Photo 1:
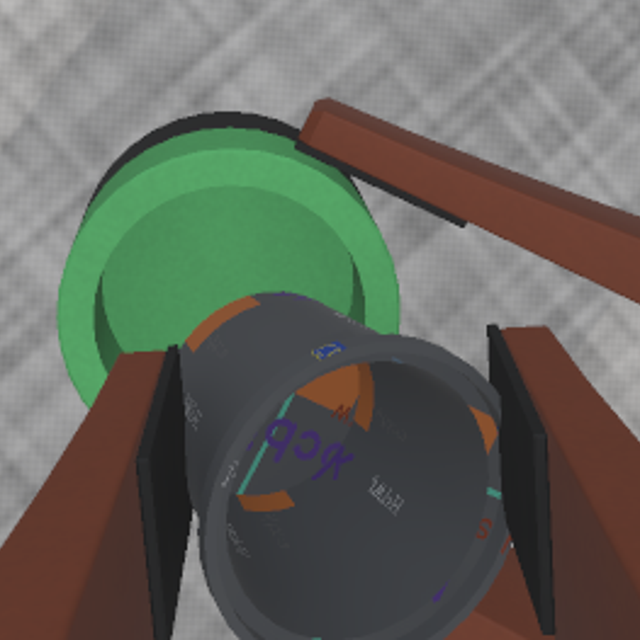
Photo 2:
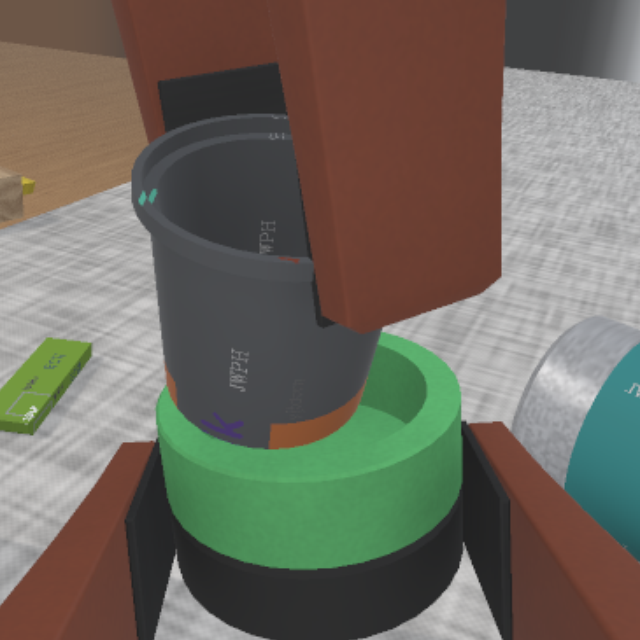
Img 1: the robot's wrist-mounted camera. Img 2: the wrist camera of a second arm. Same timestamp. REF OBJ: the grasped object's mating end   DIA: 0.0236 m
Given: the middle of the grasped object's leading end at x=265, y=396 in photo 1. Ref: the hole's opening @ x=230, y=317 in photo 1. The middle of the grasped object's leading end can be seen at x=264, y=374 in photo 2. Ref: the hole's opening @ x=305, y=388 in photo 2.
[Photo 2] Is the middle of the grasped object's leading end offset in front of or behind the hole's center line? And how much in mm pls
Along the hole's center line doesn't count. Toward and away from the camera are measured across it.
6.1 mm in front
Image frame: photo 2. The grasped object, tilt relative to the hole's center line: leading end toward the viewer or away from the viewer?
away
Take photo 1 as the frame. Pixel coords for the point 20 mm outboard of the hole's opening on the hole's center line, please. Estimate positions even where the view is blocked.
x=234, y=394
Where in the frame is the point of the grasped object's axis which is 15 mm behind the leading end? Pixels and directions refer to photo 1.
x=318, y=453
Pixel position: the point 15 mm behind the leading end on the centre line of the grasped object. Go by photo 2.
x=274, y=273
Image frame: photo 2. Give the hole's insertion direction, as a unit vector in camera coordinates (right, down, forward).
[0.09, 0.94, 0.32]
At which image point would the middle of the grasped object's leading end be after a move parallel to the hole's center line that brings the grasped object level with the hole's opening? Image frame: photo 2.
x=269, y=416
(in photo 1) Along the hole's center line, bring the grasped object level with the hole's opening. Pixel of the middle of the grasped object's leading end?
x=263, y=374
